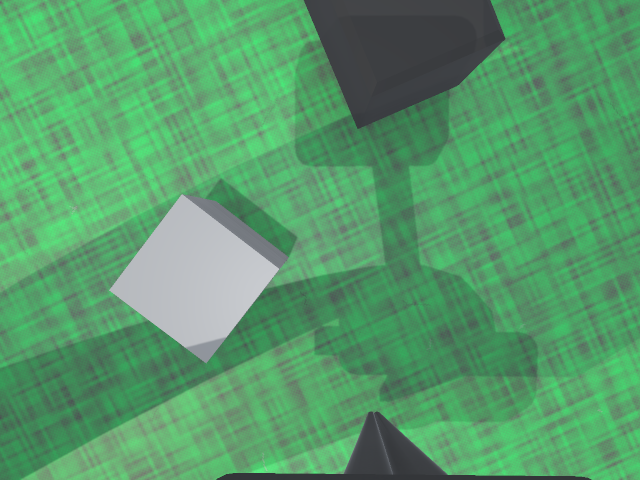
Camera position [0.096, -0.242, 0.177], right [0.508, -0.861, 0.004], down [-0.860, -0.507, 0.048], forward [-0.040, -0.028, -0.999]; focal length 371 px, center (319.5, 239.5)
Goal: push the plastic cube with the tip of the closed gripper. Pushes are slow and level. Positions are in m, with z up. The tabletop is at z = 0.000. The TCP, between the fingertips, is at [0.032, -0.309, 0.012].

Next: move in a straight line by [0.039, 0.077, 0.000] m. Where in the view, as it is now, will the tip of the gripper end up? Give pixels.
[270, 260]

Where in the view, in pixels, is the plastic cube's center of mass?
[211, 271]

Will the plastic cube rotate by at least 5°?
Yes
